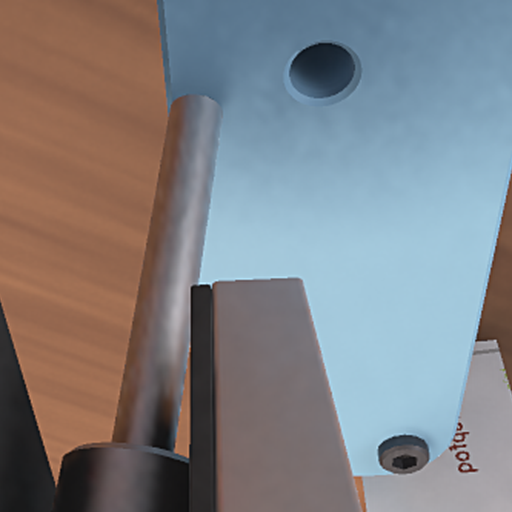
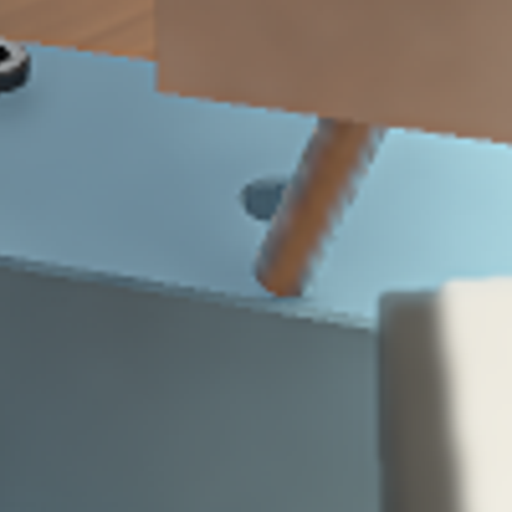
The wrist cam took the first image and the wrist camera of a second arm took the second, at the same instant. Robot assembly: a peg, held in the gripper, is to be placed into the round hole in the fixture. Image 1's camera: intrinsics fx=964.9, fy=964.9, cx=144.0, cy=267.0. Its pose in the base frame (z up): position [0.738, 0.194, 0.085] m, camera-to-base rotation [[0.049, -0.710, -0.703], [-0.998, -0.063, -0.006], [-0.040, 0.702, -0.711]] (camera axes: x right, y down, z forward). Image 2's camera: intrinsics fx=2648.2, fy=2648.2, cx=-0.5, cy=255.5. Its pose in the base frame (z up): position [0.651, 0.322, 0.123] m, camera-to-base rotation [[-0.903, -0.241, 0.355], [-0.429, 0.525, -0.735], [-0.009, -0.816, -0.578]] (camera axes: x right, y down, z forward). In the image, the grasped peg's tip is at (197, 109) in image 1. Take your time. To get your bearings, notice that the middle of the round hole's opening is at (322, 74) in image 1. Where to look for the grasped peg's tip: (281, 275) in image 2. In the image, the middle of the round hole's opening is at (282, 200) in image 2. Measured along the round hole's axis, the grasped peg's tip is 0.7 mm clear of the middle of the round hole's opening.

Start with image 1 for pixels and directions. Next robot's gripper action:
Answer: Swing the peg's rear end 9 degrees right and 17 degrees towards the camera, pivoting on its tip. Move the peg 10 mm right and 1 mm towards the camera. Then push it straight in.
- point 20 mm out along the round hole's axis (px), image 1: (352, 259)
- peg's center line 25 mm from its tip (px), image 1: (147, 416)
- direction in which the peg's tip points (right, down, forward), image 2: [-0.23, 0.65, 0.73]
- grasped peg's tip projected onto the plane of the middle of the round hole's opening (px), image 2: (281, 284)
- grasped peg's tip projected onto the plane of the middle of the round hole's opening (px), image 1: (197, 103)
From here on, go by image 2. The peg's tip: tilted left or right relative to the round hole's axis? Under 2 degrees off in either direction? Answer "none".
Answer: left
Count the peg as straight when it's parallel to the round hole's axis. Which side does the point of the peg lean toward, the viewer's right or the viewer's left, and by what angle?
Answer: The viewer's left, 15°
